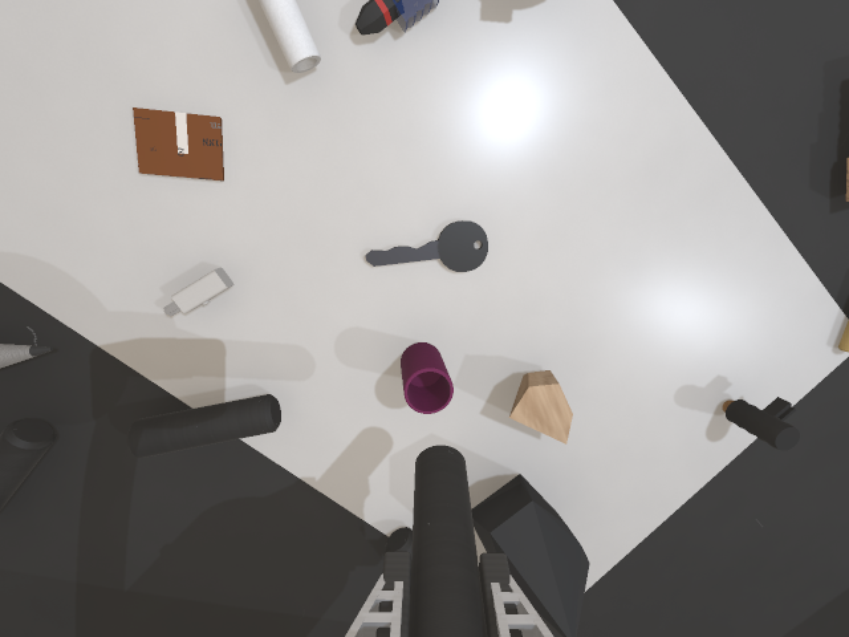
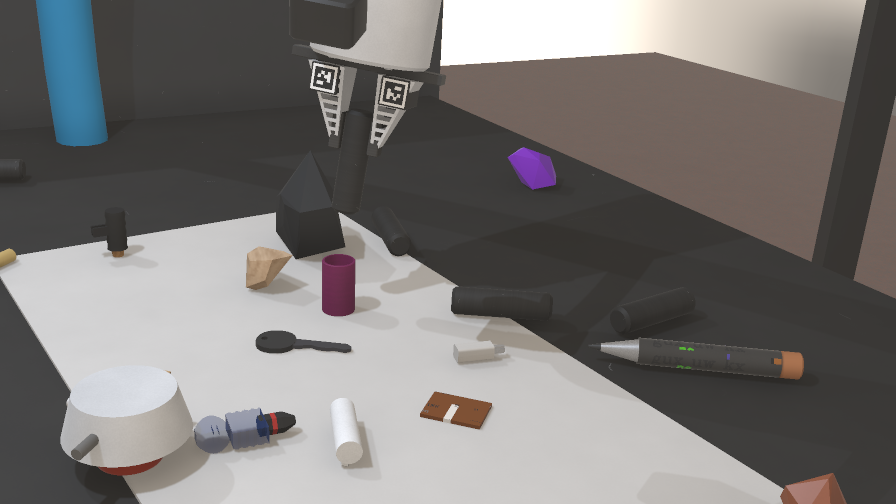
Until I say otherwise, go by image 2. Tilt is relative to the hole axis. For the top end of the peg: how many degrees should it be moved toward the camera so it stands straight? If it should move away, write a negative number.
+5°
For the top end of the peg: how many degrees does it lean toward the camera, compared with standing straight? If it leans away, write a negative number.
-5°
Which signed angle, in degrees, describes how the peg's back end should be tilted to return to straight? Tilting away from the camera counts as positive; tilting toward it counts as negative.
-5°
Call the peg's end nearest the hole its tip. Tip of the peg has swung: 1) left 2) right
1
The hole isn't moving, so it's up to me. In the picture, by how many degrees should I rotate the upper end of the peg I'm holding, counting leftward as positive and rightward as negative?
8°
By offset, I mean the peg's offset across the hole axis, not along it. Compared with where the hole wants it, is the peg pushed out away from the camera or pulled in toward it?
Pushed out
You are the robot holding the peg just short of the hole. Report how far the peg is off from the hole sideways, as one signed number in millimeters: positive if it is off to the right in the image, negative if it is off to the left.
+3.4 mm
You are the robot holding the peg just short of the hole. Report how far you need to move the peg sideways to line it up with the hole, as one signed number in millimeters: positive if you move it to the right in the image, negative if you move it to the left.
-3.4 mm
